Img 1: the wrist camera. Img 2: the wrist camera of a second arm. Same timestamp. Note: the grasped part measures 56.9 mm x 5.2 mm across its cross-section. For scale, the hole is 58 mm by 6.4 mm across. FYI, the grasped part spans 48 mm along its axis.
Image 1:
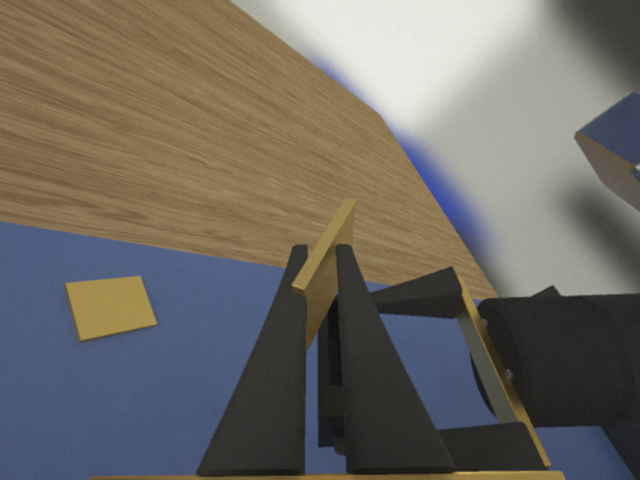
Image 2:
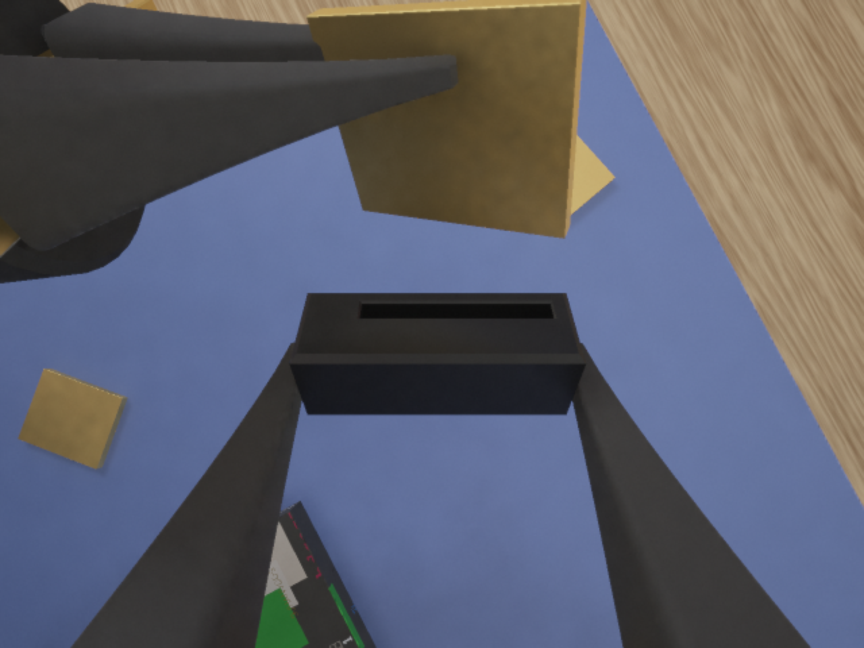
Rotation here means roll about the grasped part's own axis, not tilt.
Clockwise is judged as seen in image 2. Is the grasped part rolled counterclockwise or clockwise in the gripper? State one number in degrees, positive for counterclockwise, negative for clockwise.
-24
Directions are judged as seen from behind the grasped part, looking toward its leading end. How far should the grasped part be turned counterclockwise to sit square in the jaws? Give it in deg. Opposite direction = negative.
24
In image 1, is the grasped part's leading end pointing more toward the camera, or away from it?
away
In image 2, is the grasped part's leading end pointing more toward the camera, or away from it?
away
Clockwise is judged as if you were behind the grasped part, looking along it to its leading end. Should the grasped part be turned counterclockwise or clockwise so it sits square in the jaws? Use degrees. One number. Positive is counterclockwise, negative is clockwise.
24
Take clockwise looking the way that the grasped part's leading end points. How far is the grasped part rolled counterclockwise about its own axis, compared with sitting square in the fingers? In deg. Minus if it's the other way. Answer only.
-24
